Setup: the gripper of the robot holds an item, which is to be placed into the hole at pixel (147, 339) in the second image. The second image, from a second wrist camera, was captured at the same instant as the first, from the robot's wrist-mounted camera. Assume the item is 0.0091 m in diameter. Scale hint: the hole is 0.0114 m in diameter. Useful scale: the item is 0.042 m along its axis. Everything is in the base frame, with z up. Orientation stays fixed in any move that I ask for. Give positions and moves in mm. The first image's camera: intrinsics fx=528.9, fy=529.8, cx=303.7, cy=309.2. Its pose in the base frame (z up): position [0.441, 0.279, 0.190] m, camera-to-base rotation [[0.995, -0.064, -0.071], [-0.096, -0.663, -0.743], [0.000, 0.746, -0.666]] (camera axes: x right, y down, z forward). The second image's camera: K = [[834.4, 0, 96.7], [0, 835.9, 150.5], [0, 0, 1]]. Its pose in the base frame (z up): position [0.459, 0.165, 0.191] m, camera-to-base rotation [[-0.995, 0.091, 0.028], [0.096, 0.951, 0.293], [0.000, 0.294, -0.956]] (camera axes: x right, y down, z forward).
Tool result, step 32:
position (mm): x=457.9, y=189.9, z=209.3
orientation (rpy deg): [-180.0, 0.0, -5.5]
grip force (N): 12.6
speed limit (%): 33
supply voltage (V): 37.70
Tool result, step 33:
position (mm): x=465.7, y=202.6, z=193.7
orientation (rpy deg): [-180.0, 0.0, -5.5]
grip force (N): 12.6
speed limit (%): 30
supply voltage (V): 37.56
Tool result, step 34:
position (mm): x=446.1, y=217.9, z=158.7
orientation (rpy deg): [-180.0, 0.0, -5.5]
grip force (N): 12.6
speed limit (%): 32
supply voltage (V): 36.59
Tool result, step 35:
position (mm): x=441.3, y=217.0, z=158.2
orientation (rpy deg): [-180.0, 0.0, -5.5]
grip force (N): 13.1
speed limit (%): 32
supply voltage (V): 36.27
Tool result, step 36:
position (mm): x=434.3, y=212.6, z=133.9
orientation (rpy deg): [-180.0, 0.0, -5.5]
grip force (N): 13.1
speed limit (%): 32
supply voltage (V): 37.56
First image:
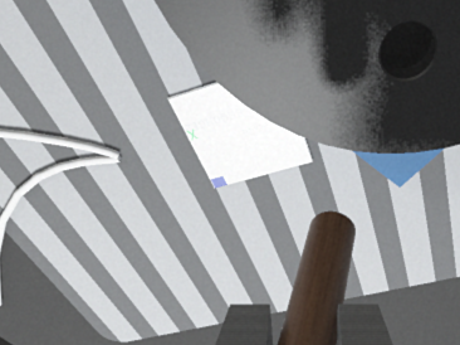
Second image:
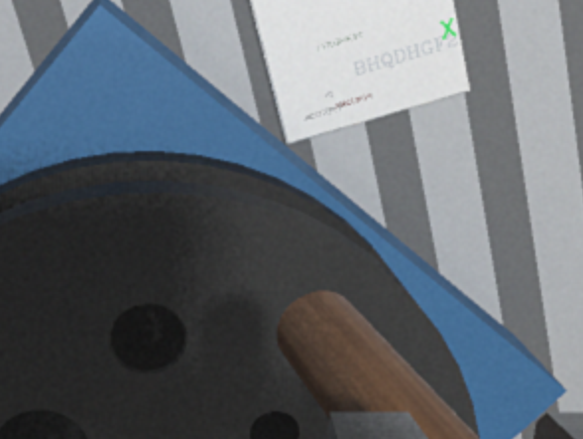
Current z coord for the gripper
133.9
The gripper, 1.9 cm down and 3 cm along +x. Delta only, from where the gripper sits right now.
x=30.0, y=0.0, z=-19.0
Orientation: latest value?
[-180.0, 0.0, -5.5]
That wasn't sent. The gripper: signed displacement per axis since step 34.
x=-11.8, y=-5.3, z=-24.8
